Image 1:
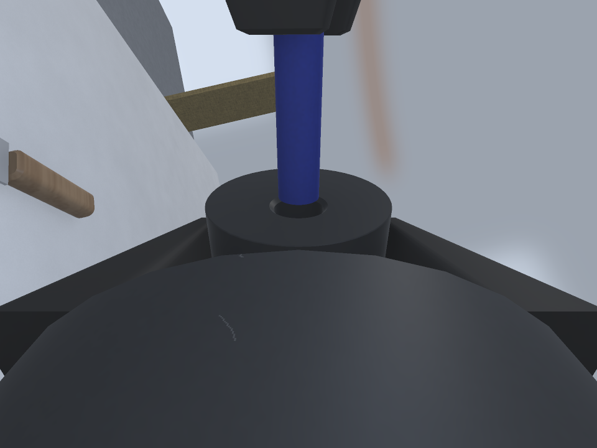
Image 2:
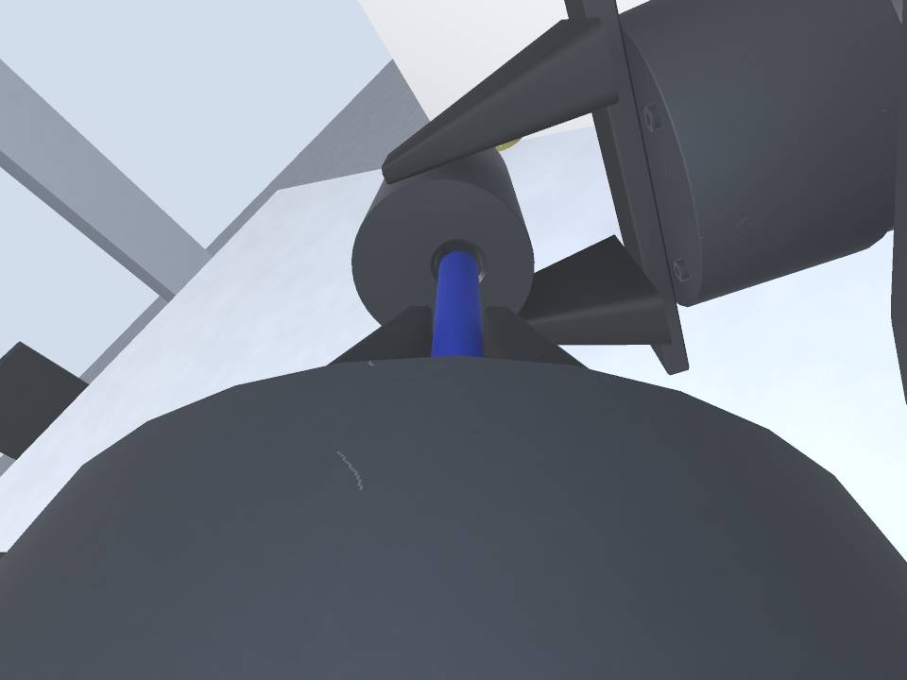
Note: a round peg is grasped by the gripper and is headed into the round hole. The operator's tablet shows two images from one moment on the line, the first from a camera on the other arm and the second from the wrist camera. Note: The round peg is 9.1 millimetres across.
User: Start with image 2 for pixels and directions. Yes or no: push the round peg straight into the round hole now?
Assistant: Yes. It's lined up and straight, so push it straight in.
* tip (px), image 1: (298, 196)
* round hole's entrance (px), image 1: (298, 204)
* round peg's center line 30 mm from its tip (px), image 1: (298, 44)
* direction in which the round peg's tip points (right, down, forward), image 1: [0.00, 0.88, 0.47]
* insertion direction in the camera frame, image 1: [0.00, 0.88, 0.47]
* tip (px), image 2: (458, 269)
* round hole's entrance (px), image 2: (458, 266)
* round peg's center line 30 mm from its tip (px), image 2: (457, 336)
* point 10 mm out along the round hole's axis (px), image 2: (458, 284)
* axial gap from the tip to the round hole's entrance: 2.1 mm
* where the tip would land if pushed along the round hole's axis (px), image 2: (458, 266)
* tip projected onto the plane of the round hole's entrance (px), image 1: (298, 204)
